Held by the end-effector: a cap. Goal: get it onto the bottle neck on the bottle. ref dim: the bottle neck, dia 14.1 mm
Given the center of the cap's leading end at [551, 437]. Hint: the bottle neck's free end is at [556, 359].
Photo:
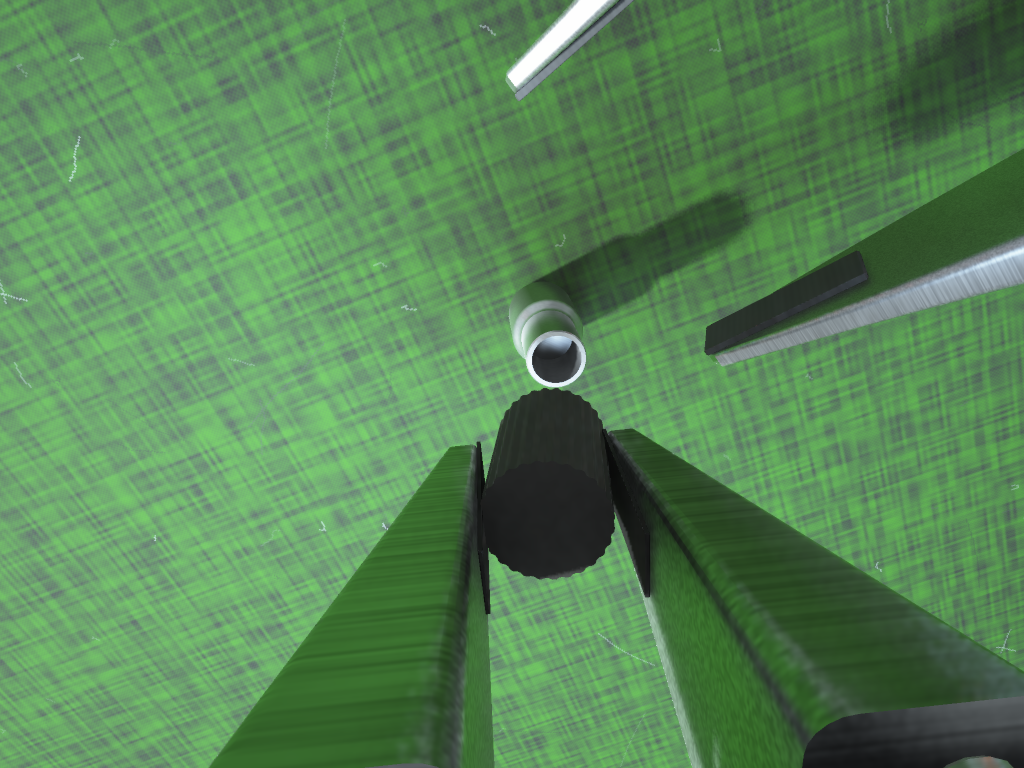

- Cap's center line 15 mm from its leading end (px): [548, 478]
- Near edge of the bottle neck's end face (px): [548, 332]
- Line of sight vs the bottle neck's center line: 22 degrees
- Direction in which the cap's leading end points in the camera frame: [0.08, -0.34, 0.94]
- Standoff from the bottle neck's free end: 38.9 mm
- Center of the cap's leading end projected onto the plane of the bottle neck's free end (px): [532, 359]
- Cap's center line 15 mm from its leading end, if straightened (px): [562, 482]
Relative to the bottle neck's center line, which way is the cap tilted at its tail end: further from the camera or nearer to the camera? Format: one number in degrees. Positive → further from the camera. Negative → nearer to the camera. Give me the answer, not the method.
-5
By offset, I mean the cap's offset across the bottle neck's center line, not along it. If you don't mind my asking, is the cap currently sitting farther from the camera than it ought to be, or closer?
closer
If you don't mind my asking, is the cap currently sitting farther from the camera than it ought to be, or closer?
closer
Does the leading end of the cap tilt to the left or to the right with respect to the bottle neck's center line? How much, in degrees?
7 degrees right
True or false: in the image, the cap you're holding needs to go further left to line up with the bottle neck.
False
